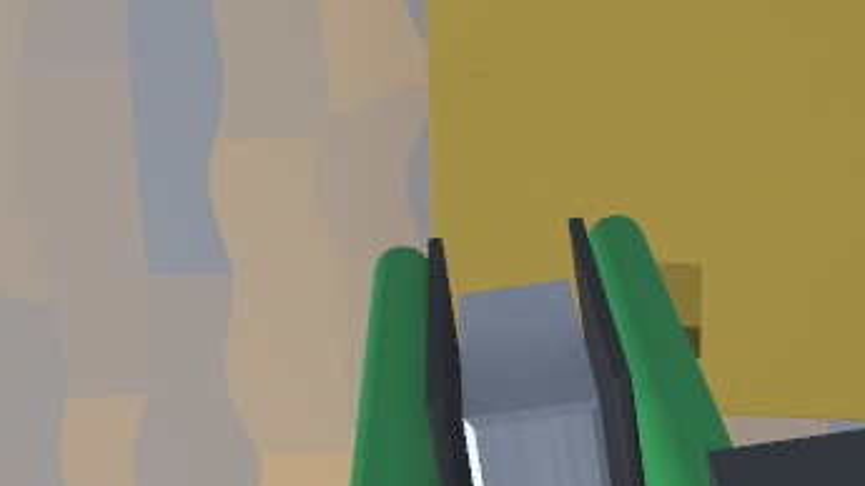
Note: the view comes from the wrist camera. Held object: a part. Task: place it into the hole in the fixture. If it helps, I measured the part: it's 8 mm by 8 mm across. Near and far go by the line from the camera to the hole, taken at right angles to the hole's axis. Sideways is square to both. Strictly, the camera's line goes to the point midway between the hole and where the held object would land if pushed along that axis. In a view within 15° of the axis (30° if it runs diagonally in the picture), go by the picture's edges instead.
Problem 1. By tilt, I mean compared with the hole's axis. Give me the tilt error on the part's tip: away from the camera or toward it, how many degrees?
Away from the camera, 4°
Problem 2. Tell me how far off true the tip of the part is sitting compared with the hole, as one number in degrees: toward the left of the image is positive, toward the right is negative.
10°
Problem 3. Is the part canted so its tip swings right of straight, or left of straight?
Left
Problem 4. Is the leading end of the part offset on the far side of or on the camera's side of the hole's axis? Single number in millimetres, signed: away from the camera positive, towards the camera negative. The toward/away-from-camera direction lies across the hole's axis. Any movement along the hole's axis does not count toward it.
-7.3
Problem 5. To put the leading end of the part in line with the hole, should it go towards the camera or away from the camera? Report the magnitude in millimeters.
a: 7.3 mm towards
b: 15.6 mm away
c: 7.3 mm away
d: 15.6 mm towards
c
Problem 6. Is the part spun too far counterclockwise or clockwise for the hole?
Counterclockwise
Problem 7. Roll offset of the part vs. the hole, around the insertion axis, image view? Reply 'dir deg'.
ccw 7
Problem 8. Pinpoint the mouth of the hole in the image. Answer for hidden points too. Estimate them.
[652, 309]
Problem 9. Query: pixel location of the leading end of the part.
[520, 337]
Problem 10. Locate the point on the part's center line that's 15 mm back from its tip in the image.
[530, 404]
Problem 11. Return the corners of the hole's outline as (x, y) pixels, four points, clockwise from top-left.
[604, 260], [702, 264], [700, 357], [603, 354]
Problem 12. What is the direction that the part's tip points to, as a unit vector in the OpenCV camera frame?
[-0.04, -0.29, 0.96]
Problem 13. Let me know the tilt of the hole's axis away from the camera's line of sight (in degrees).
17
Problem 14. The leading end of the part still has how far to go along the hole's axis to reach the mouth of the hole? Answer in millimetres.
42.9 mm
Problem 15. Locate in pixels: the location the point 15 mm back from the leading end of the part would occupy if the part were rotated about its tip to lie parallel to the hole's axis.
[484, 404]
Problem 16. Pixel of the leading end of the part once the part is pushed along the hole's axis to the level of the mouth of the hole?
[592, 202]
